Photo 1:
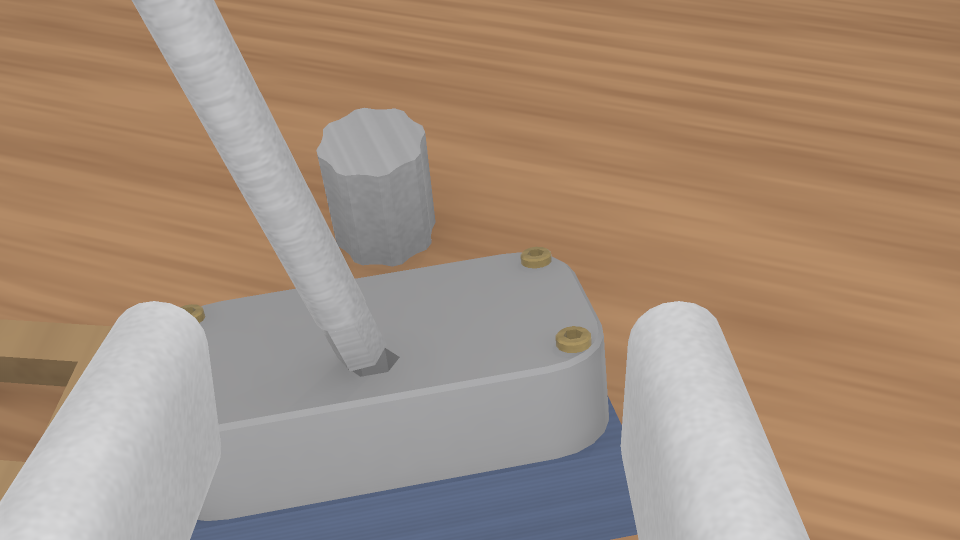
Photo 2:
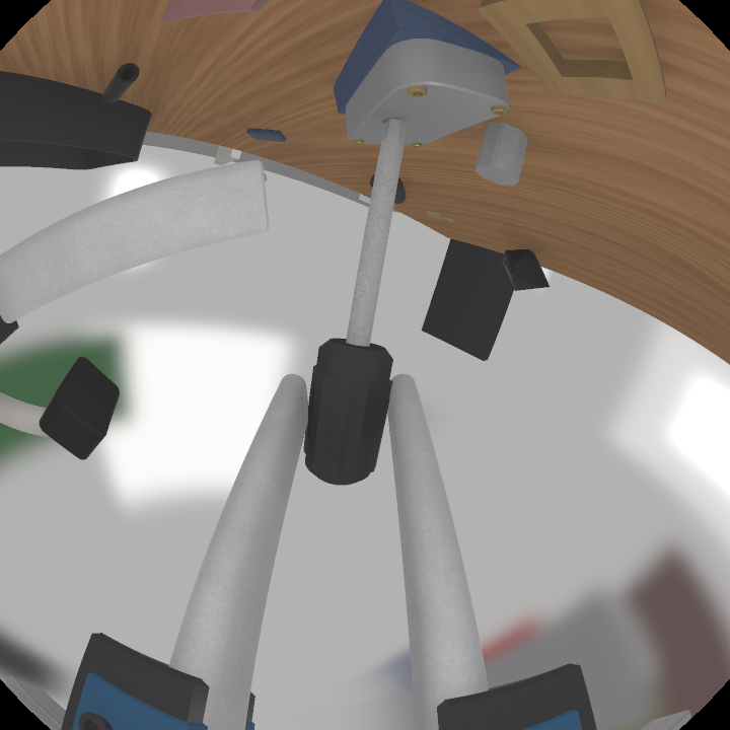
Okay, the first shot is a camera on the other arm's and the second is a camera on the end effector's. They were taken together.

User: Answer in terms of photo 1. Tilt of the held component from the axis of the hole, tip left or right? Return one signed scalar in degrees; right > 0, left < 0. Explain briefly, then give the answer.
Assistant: Tip at (362, 352)
50 mm back along its center line: (221, 90)
If it were straight, that would be at (300, 22)
The difference has a component of 85.5 px left
At about 8.3 px/mm, that's 85.5 / 8.3 = 10.3 mm
Its tail end leans asin(10.3 / 50) = 12° that way, so its tip points right
=> 12

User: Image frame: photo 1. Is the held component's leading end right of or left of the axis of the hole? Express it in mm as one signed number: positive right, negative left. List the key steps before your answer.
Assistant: Tip at (362, 352), hole at (372, 361)
Gap along the axis ≈ 1.3 mm
Pushed straight in, it lands at (364, 360)
Its miss has a component of 8.0 px left
Scale that way ≈ 6.72 px/mm
Offset = 8.0 / 6.72 = 1.2 mm
=> -1.2

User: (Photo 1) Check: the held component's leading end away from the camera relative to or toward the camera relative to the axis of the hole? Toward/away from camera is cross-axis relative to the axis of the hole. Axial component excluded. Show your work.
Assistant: Photo 1: tip at (362, 352), hole at (372, 361)
Photo 2: tip at (396, 123), hole at (392, 120)
Let g be the gap along the axis, d the offset away from photo 1's camera, and s the offset to the right in photo 1
s ≈ -1.2 mm
In photo 1 it looks 1.6 mm out along the axis: 0.85 g + 0.52 d = 1.6
In photo 2 it looks 1.3 mm across the axis (right is positive): 0.94 d - 0.35 s = 1.3
Solving: g = 1.3 mm, d = 0.9 mm
=> Away

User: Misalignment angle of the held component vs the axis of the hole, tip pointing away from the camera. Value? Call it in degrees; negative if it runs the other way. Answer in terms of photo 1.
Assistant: 17

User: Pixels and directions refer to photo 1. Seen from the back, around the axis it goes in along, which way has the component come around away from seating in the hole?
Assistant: Clockwise
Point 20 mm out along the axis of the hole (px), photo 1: (350, 242)
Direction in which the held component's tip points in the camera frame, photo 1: [0.25, 0.67, 0.70]
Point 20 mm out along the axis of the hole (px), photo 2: (396, 171)
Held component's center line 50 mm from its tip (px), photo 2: (373, 251)
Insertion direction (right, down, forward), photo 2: [-0.06, -0.89, -0.46]
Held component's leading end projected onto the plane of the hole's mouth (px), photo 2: (396, 120)
